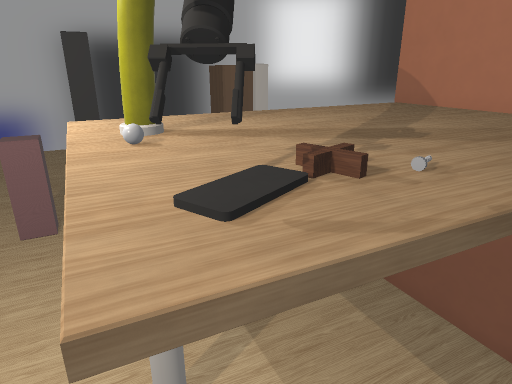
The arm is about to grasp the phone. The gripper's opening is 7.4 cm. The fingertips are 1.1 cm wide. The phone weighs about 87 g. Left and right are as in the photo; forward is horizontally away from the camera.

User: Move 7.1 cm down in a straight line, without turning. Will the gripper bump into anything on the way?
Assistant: Yes.
